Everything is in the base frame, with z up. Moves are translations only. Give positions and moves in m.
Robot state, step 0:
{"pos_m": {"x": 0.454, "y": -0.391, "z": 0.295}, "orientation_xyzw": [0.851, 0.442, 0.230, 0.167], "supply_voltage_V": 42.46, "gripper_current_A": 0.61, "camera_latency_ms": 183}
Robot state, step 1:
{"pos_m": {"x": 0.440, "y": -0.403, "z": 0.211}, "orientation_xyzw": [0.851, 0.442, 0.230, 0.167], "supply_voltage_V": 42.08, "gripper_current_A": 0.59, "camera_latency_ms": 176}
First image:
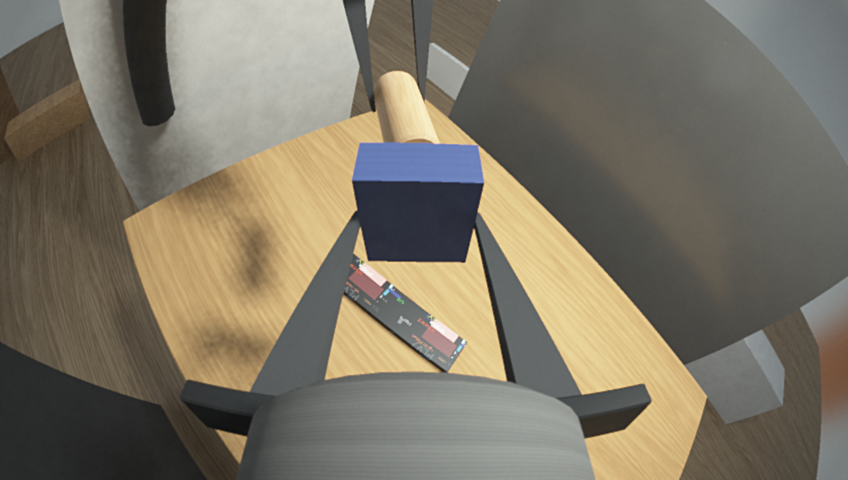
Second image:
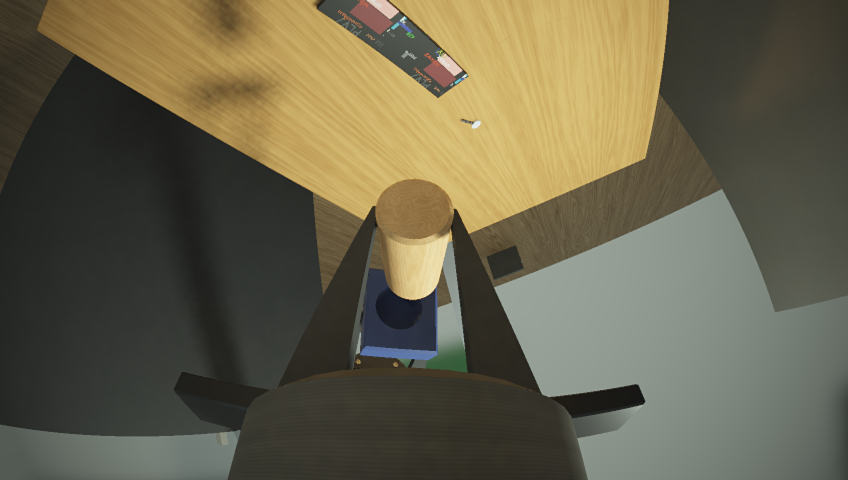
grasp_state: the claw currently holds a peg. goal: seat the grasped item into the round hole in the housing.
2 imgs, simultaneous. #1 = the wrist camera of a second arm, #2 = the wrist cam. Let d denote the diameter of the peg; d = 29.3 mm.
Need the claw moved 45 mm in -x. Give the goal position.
{"x": 0.395, "y": -0.403, "z": 0.211}
